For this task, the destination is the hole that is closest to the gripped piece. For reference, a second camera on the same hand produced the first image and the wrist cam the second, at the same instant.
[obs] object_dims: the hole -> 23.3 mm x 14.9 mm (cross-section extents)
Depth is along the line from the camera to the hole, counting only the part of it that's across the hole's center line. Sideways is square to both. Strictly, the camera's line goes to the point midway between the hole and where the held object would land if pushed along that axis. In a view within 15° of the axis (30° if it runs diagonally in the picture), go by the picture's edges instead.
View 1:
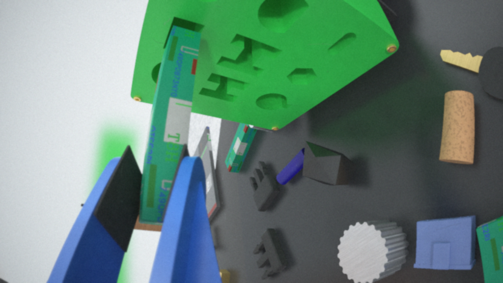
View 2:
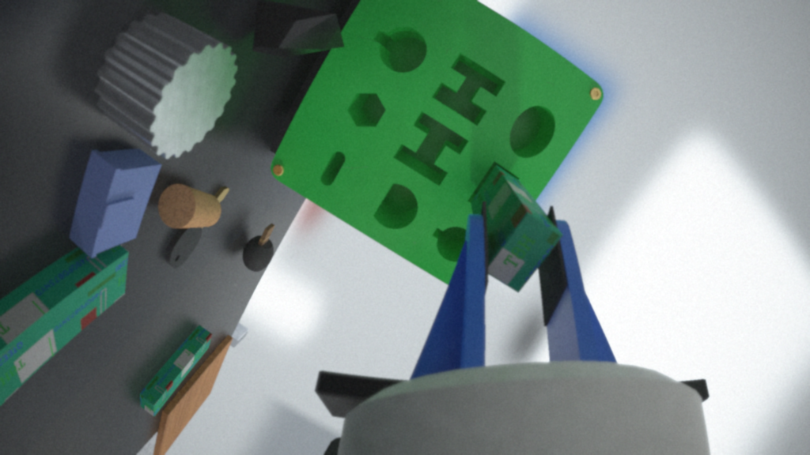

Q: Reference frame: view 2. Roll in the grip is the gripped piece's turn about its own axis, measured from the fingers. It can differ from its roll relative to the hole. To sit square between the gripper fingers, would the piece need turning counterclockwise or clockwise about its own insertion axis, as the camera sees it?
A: Counterclockwise

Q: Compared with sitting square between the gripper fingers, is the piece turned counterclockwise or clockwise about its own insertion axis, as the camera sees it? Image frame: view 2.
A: Clockwise
